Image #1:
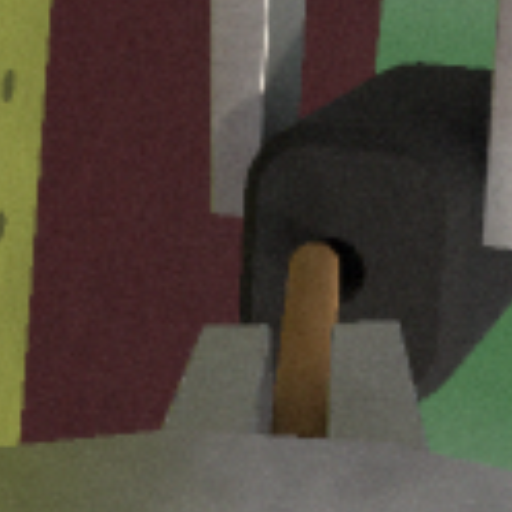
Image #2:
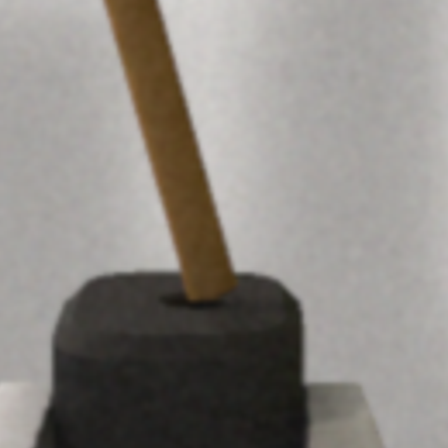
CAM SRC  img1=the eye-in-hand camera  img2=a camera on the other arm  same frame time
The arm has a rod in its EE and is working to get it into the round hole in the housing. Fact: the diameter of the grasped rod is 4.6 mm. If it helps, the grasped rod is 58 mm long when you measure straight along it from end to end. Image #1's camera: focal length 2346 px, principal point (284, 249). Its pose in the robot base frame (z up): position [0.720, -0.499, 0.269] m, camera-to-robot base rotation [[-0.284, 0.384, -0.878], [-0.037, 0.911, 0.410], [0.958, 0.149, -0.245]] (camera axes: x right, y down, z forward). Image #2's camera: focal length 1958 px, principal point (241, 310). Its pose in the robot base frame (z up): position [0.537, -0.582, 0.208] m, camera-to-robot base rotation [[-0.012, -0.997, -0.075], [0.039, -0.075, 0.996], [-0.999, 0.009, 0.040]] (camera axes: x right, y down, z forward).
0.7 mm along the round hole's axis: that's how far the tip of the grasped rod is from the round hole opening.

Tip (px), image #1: (314, 265)
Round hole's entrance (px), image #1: (330, 269)
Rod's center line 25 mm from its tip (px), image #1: (308, 338)
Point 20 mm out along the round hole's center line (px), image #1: (267, 322)
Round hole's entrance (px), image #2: (197, 299)
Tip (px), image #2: (214, 293)
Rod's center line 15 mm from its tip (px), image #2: (168, 133)
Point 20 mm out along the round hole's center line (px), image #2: (196, 77)
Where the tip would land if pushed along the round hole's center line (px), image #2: (214, 300)
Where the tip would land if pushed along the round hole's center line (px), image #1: (316, 264)

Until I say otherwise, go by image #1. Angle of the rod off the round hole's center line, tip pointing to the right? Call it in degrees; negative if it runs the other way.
-15

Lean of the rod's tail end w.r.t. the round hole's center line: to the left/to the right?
Right

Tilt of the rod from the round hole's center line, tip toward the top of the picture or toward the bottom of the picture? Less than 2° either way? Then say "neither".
neither

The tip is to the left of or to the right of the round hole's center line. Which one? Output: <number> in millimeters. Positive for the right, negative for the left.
-1.4

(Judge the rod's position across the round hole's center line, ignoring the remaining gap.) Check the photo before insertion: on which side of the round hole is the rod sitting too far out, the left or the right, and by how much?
The left, 1.4 mm

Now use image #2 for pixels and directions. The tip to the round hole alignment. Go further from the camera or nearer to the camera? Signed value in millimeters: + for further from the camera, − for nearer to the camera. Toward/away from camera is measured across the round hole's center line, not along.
0.4
